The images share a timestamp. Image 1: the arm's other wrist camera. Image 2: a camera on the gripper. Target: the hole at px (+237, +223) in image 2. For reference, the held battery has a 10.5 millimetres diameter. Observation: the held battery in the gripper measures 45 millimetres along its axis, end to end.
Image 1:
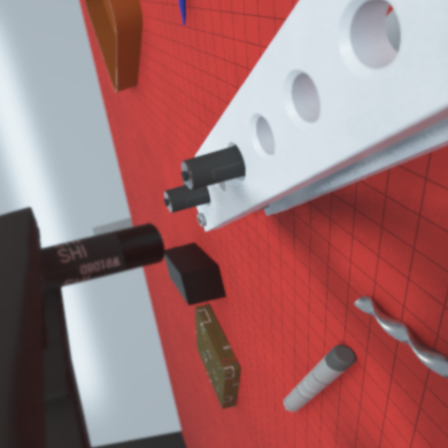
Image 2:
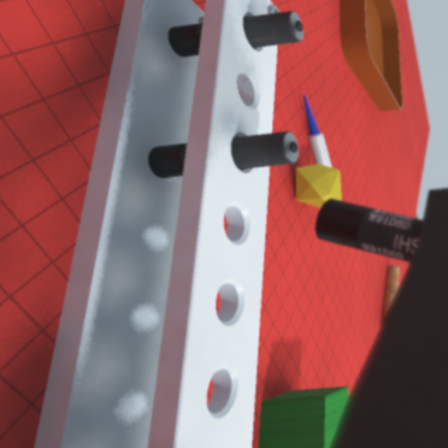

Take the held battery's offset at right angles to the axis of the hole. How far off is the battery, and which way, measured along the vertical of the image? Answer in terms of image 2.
1 mm toward the bottom
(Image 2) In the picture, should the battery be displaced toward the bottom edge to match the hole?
No
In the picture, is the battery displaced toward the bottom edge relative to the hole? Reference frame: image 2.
Yes
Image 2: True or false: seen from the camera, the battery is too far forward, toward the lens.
True
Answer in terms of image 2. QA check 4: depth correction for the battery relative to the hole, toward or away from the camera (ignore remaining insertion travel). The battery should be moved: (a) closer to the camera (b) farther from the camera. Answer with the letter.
b
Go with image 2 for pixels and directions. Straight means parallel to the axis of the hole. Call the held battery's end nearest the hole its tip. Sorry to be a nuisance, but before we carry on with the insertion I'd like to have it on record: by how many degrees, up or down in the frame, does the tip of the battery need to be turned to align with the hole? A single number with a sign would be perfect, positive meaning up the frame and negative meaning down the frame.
-18.3°
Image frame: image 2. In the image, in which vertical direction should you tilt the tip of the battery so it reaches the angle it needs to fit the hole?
Down
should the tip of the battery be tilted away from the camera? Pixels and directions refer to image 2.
no
